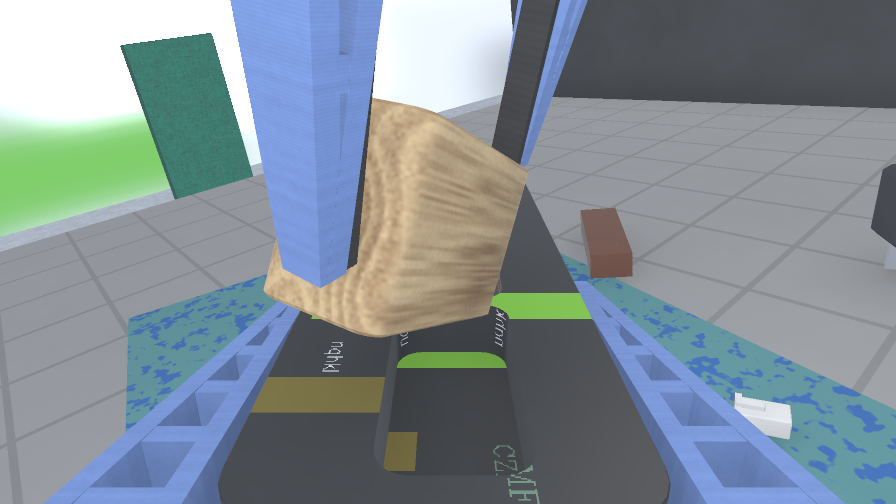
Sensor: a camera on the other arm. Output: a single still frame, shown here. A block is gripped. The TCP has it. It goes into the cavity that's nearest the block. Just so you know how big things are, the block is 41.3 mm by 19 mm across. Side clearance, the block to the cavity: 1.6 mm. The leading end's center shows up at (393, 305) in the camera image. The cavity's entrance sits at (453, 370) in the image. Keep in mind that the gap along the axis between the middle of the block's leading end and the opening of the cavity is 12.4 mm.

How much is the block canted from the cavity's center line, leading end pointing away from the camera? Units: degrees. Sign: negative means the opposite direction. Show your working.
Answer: If it were straight, the block would be seen about 61° from end-on
It's seen about 78° from end-on
Its back end leans 78 - 61 = 17° away from the camera, so its leading end points towards the camera
=> -17
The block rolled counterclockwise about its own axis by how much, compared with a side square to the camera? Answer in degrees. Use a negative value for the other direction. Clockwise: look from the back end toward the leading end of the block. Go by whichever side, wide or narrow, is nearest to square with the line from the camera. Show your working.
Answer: Across its leading end, its midline runs from (347, 287) to (443, 324)
Square to the camera, that would run from (336, 290) to (449, 319)
So it's rolled about 28° clockwise
=> -28
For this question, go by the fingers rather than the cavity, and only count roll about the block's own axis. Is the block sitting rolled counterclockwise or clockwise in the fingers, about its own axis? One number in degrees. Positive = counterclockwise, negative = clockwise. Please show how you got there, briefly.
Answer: Across its leading end, its midline runs from (347, 287) to (443, 324)
Square in the fingers, that would run from (348, 287) to (443, 324)
So it's rolled about 1° counterclockwise
=> 1
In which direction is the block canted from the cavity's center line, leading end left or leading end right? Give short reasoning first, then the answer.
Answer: Leading end at (393, 305)
20 mm back along its center line: (426, 180)
If it were straight, that would be at (388, 181)
The difference has a component of 37.8 px right
At about 6.81 px/mm, that's 37.8 / 6.81 = 5.6 mm
Its back end leans asin(5.6 / 20) = 16° that way, so its leading end points left
=> left
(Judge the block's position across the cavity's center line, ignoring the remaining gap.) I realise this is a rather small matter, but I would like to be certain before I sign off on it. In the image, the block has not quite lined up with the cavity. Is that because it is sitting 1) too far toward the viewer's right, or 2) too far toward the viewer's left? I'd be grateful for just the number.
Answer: 2
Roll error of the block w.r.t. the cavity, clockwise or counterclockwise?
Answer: clockwise
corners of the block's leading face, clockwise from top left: (256, 292), (406, 285), (489, 314), (370, 339)
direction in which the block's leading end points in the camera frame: [-0.26, 0.96, 0.08]
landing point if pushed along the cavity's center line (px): (396, 371)
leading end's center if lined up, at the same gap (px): (453, 304)
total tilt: 24°
